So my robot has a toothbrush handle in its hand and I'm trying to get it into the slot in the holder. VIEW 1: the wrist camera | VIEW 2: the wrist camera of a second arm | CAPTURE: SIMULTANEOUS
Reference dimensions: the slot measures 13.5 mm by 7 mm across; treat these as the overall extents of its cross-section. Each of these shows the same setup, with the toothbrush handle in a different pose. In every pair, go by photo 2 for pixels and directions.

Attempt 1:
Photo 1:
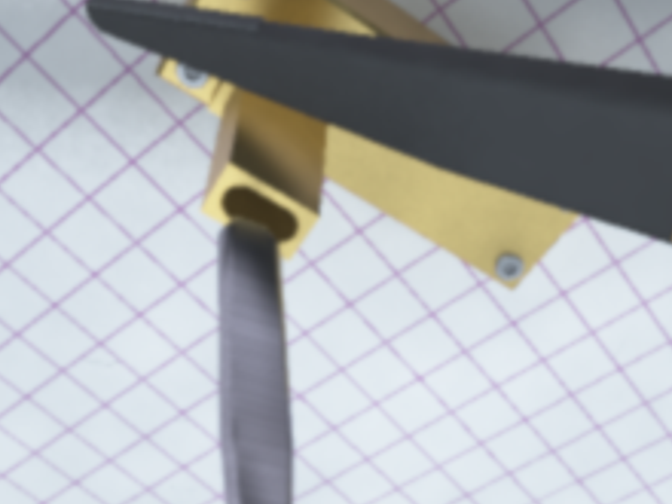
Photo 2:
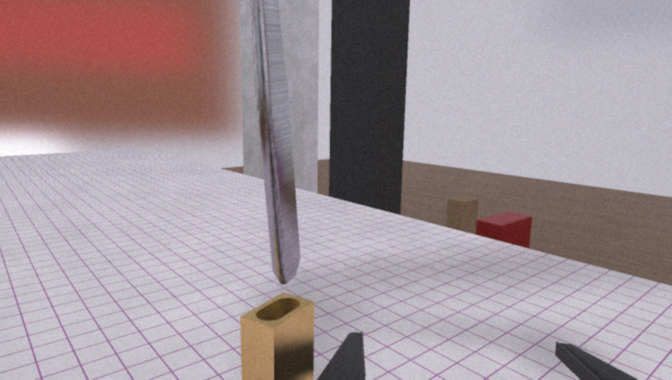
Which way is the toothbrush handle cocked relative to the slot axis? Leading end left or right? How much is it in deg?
4.2° right
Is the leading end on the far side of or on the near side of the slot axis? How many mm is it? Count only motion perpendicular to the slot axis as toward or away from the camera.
1 mm to the far side
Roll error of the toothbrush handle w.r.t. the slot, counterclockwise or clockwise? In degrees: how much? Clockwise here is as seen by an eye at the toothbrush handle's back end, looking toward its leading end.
7.5° counterclockwise
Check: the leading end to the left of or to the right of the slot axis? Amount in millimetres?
2 mm right
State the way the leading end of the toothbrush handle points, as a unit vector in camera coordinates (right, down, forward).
[0.05, 0.96, 0.29]

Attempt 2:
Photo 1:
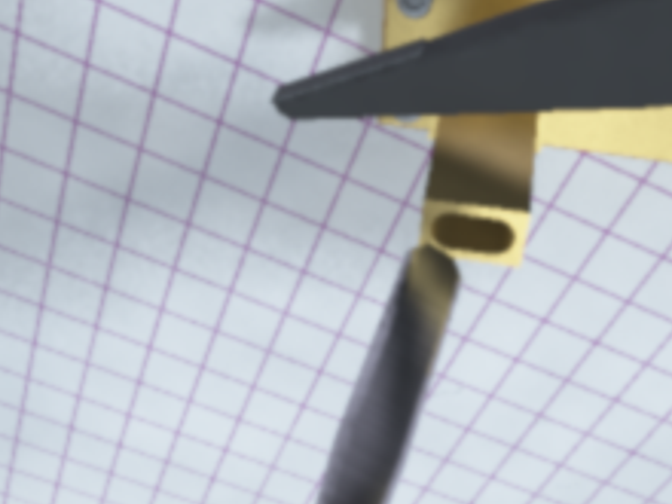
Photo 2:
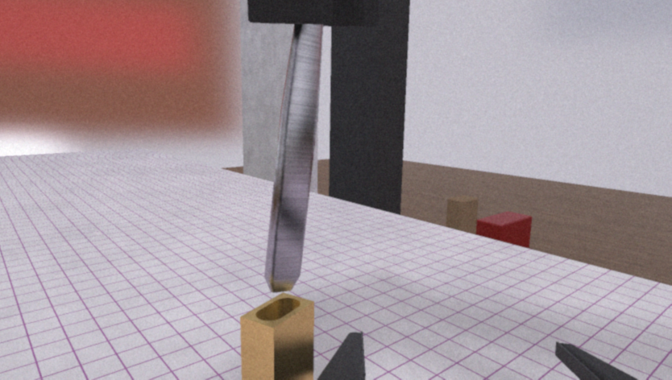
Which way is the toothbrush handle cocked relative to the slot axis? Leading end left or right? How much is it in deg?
6.1° left
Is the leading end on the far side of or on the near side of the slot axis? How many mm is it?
6 mm to the far side
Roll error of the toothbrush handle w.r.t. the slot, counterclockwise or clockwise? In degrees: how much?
23.7° clockwise
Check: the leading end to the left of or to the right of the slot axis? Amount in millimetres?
1 mm right
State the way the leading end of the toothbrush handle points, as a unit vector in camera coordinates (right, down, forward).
[-0.11, 0.99, 0.12]

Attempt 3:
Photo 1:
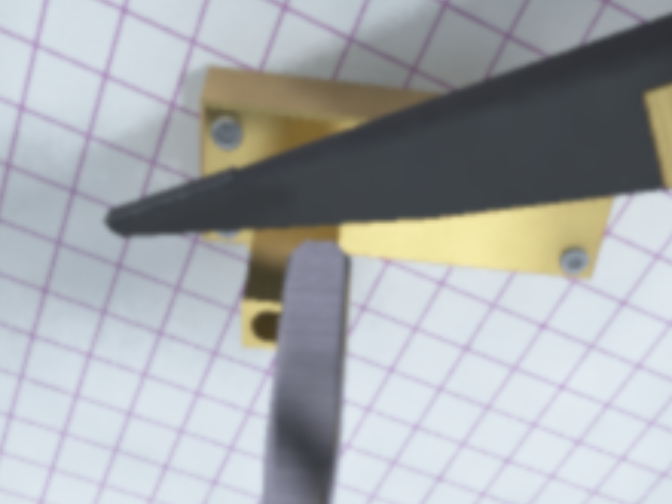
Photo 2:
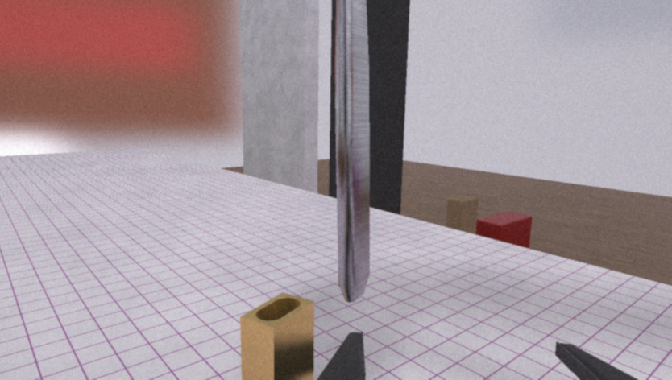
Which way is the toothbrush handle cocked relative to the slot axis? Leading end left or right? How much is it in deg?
1.8° right
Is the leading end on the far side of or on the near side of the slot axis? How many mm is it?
17 mm to the near side
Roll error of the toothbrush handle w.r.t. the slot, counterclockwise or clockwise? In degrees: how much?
2.7° counterclockwise
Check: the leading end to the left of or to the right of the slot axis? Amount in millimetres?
17 mm right
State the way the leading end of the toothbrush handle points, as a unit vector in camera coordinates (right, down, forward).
[0.02, 0.99, 0.15]

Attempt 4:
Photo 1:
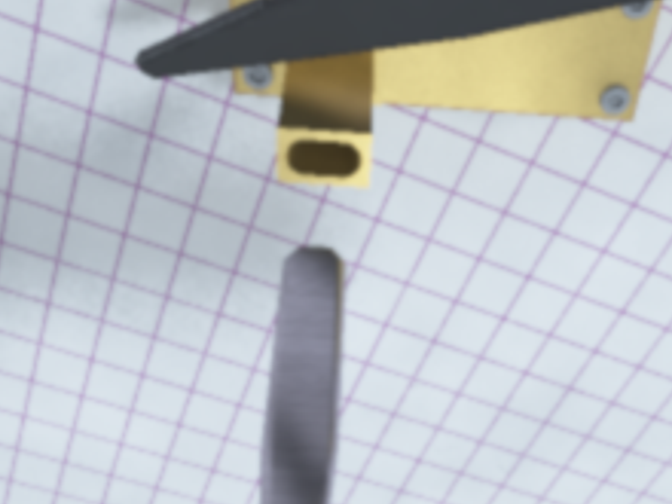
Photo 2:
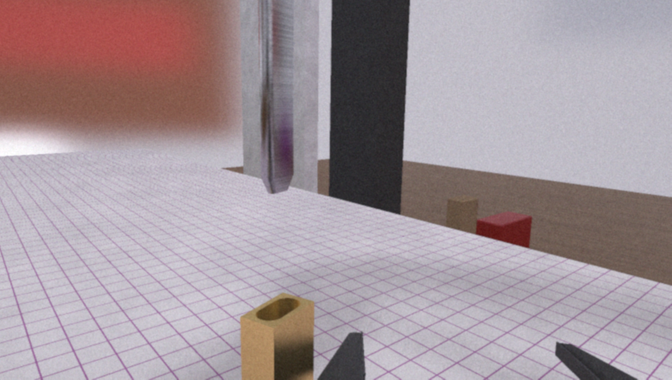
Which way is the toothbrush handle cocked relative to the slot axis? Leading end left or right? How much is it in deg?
0.0°
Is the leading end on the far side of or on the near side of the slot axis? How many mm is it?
0 mm
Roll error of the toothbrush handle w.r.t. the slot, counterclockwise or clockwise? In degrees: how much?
0.0°
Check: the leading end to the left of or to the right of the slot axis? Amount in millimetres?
0 mm
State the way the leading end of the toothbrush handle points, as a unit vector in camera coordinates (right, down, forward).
[-0.01, 0.98, 0.18]

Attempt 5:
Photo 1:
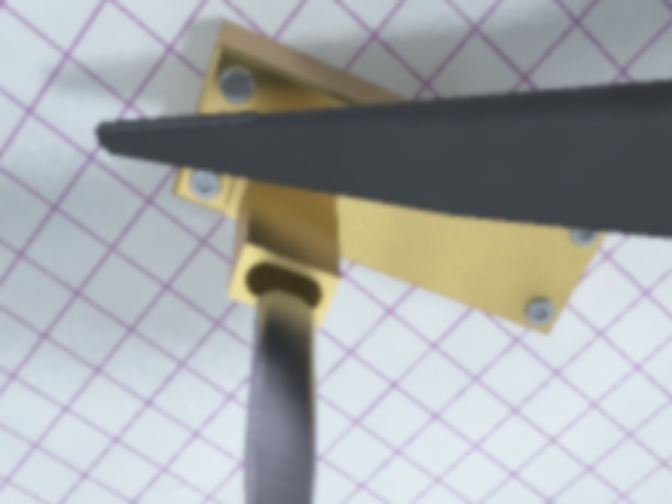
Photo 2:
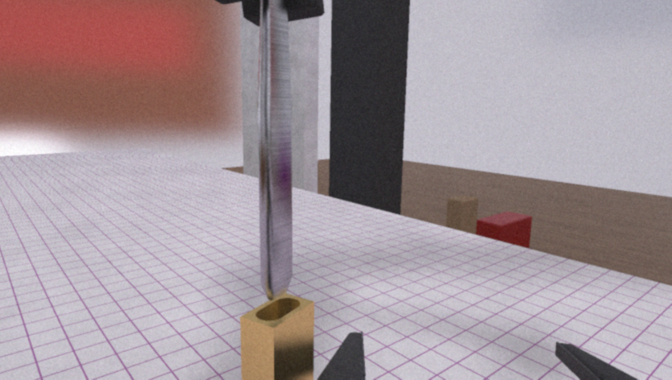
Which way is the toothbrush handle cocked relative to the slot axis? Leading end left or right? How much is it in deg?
0.1° right
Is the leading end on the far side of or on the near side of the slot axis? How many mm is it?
0 mm
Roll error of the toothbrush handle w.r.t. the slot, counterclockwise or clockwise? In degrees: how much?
0.0°
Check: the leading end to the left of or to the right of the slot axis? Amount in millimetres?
0 mm
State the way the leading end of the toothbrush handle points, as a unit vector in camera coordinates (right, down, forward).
[-0.01, 0.98, 0.18]
